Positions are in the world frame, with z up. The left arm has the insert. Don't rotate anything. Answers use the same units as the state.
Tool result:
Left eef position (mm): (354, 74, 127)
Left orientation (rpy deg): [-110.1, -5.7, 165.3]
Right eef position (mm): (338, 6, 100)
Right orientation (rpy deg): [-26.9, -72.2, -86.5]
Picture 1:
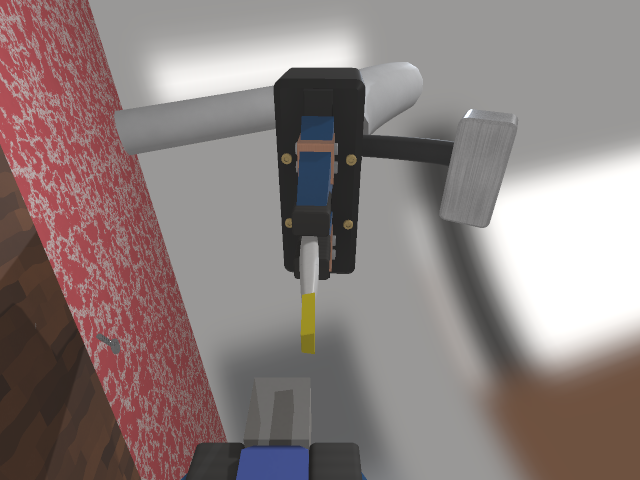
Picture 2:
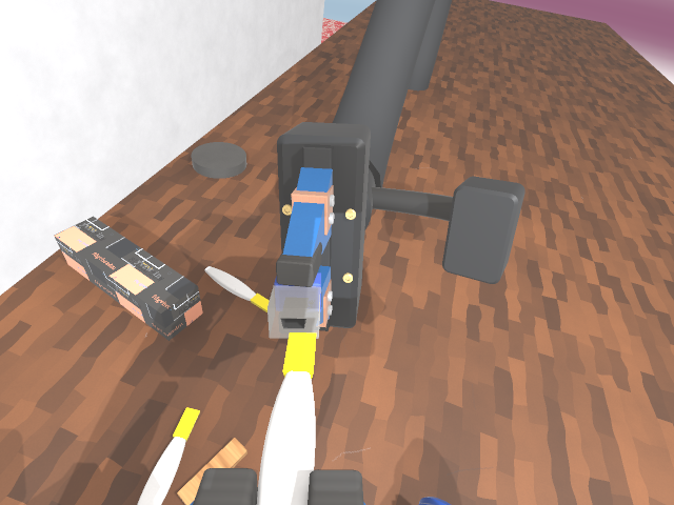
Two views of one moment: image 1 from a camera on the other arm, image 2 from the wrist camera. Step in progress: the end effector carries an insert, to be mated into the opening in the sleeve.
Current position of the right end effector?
(338, 6, 100)
